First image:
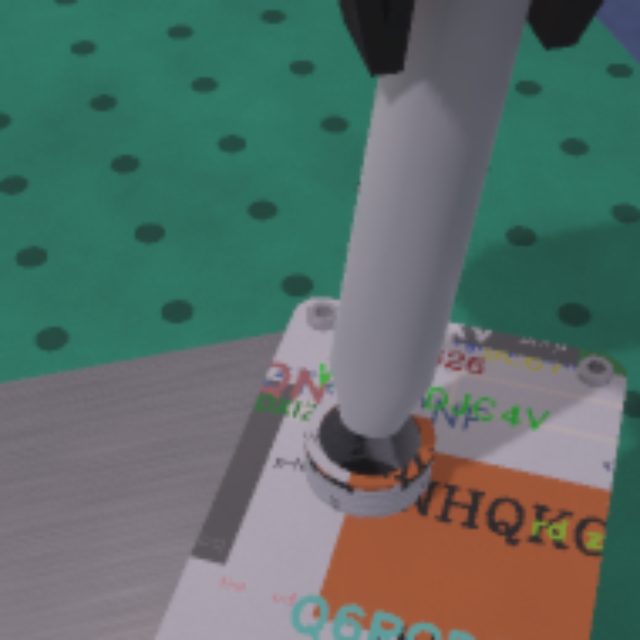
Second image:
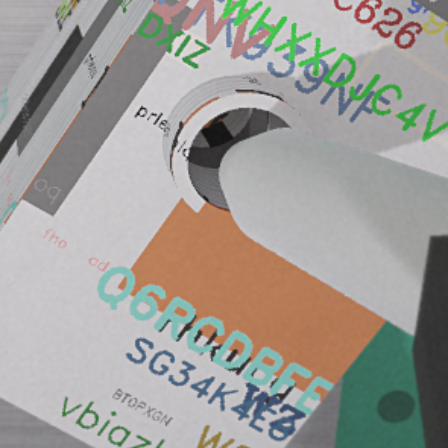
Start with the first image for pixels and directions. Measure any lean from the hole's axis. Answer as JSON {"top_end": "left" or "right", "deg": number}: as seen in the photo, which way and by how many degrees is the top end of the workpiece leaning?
{"top_end": "right", "deg": 7}
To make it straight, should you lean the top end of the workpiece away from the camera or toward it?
toward
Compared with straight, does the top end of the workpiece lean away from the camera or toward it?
away
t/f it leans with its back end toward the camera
false
